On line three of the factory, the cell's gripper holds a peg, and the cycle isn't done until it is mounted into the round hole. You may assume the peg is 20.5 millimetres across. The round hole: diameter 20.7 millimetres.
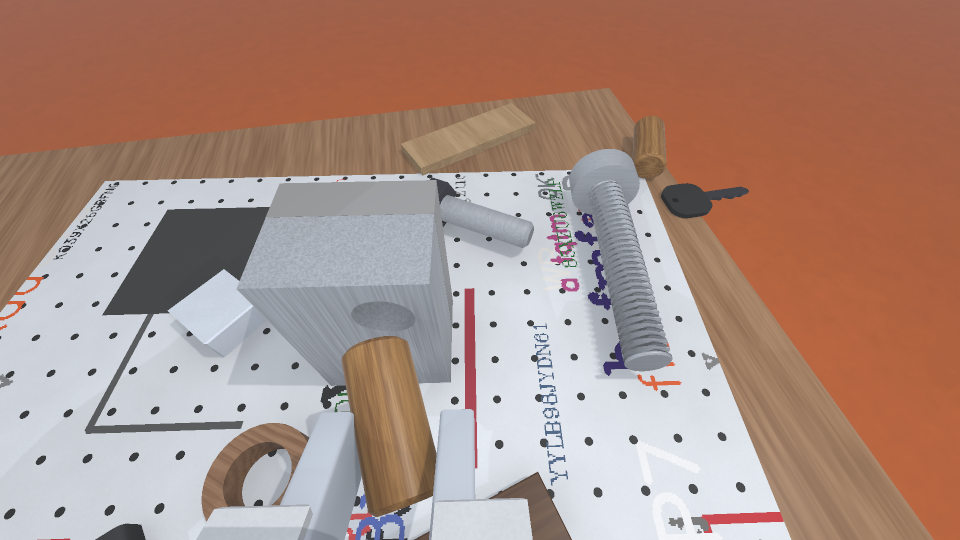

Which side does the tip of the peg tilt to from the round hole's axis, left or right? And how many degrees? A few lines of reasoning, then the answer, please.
Tip at (374, 347)
30 mm back along its center line: (396, 446)
If it were straight, that would be at (359, 450)
The difference has a component of 36.5 px right
At about 3.75 px/mm, that's 36.5 / 3.75 = 9.7 mm
Its rear end leans asin(9.7 / 30) = 19° that way, so its tip points left
=> left, 19 degrees
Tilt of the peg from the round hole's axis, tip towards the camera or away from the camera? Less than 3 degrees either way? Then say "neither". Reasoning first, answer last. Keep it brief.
If it were straight, the peg would be seen about 66° from end-on
It's seen about 71° from end-on
Its rear end leans 71 - 66 = 5° away from the camera, so its tip points towards the camera
=> towards
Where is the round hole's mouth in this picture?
(383, 317)
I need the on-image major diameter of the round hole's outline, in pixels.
65 px
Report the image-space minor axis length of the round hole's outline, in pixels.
30 px
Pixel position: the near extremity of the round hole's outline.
(386, 301)
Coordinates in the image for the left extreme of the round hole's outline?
(351, 314)
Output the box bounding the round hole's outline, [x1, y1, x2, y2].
[351, 301, 415, 332]
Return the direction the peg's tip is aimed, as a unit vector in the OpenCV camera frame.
[-0.32, -0.86, 0.40]
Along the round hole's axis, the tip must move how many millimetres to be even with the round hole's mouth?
10.5 mm
